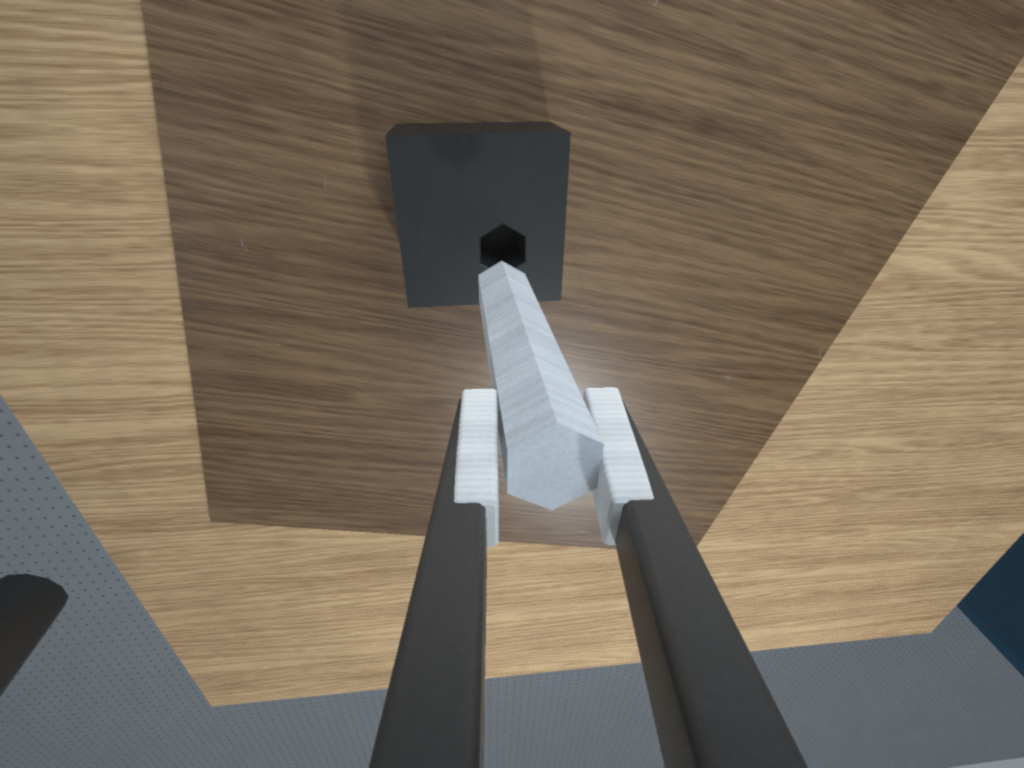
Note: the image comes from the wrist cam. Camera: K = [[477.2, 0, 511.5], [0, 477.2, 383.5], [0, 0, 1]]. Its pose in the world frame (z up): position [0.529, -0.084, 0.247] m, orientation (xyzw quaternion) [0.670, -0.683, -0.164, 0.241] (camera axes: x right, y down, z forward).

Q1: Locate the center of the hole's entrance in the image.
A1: (503, 250)
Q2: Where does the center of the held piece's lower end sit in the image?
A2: (501, 287)
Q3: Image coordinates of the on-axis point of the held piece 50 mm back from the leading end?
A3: (518, 344)
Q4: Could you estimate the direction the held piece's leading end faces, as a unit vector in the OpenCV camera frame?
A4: [-0.11, -0.48, 0.87]
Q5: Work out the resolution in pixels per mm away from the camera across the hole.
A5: 2.3
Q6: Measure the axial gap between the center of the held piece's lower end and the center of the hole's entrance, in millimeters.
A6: 38.5 mm
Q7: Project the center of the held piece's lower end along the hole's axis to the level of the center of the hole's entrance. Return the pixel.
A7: (493, 253)
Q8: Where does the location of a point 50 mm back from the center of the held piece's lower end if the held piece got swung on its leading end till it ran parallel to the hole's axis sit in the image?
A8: (518, 356)
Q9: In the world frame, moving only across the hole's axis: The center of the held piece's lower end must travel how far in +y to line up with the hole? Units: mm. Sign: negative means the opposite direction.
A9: -4.1
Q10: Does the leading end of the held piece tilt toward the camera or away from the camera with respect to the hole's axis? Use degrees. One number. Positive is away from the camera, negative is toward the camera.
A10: 4
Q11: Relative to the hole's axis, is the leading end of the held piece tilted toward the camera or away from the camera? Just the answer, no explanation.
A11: Away
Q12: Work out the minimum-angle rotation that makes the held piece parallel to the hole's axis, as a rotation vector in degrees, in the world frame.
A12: [0, -4, 0]
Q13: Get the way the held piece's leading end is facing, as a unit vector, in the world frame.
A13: [-0.07, 0.00, -1.00]
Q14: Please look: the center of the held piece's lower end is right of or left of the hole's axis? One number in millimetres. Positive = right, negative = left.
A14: -4.2
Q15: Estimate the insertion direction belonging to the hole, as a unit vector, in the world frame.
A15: [0.00, 0.00, -1.00]
